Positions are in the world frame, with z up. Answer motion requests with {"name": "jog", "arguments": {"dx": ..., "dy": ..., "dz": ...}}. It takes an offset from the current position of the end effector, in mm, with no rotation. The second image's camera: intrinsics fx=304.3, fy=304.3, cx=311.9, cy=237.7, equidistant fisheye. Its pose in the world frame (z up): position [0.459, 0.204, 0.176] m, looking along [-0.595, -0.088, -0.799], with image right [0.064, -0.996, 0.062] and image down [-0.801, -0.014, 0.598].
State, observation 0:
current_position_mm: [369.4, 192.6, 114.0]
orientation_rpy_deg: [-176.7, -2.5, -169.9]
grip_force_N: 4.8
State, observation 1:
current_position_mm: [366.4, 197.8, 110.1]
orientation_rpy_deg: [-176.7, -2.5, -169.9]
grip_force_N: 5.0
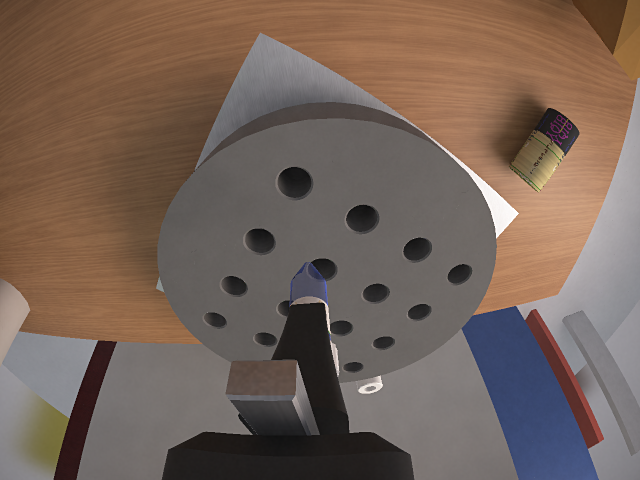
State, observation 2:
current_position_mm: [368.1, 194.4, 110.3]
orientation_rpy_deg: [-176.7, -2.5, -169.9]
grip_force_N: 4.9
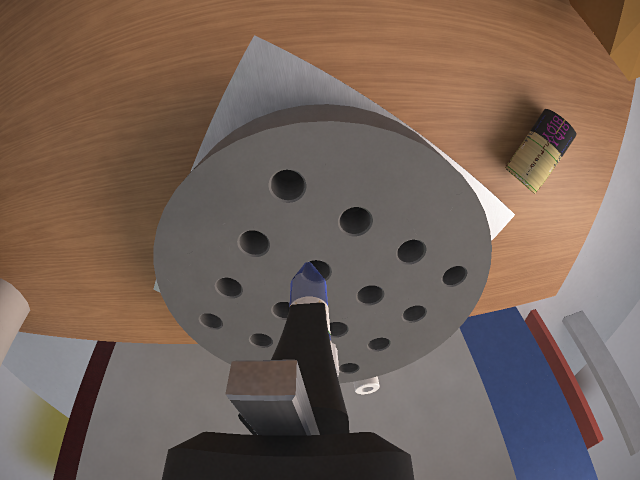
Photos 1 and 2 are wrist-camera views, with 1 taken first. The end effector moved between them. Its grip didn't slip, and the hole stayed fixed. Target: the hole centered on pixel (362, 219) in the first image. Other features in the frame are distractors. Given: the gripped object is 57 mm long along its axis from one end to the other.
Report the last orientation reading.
[-176.7, -2.5, -169.9]
